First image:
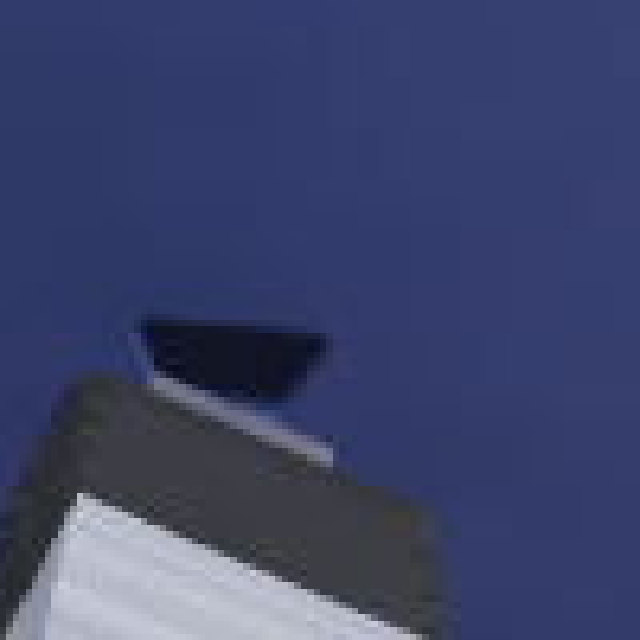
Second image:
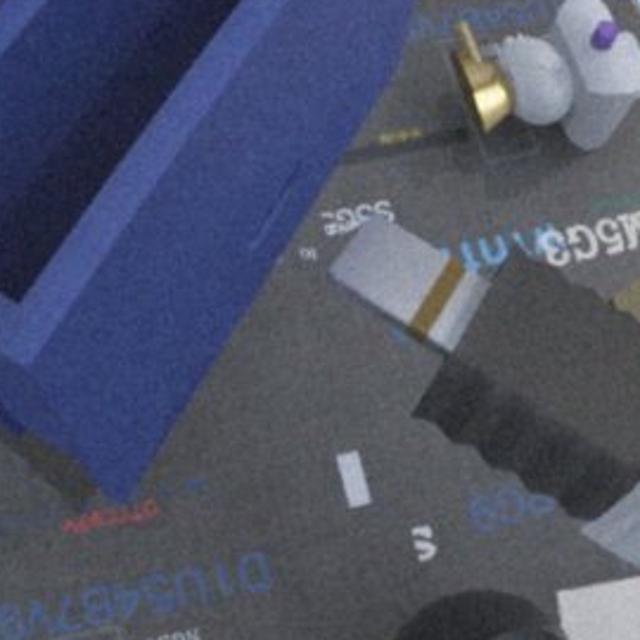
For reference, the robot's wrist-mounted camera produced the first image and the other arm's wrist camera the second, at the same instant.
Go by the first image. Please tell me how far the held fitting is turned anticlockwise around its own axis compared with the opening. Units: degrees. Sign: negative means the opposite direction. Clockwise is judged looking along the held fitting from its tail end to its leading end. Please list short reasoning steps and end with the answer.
Across its leading end, its midline runs from (143, 405) to (309, 477)
Matched to the opening, that would run from (136, 430) to (317, 452)
So it's rolled about 18° clockwise
Answer: -18
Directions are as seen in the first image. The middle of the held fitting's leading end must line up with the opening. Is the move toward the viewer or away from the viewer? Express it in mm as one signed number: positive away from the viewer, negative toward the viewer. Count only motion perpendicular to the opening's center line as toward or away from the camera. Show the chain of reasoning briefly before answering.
The first image: leading end at (226, 441), opening at (229, 369)
The second image: leading end at (345, 252), opening at (276, 207)
Let g be the gap along the axis, d the offset away from the first image's camera, and s the offset to the right in the first image
s ≈ -0.7 mm
In the first image it looks 5.9 mm out along the axis: 0.31 g + 0.95 d = 5.9
In the second image it looks 12.5 mm out along the axis: 0.98 g + 0.17 d + 0.04 s = 12.5
Solving: g = 12.4 mm, d = 2.2 mm
Answer: -2.2
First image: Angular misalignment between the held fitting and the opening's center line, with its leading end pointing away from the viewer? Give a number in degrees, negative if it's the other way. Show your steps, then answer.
If it were straight, the held fitting would be seen about 19° from end-on
It's seen about 19° from end-on
Its tail end leans 19 - 19 = 0°
Answer: 0
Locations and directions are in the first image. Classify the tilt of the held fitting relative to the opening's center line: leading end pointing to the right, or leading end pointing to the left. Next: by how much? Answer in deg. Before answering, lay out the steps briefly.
Leading end at (226, 441)
30 mm back along its center line: (213, 579)
If it were straight, that would be at (236, 579)
The difference has a component of 23.7 px to the left
At about 14.26 px/mm, that's 23.7 / 14.26 = 1.7 mm
Its tail end leans asin(1.7 / 30) = 3° that way, so its leading end points to the right
Answer: 3 degrees right
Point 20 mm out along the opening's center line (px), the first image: (235, 447)
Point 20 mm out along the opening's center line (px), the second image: (393, 270)
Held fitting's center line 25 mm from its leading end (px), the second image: (487, 340)
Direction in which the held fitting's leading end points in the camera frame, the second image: [-0.83, -0.52, 0.20]
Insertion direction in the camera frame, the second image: [-0.86, -0.48, 0.18]
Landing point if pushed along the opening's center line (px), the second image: (274, 214)
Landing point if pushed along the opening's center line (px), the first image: (223, 394)
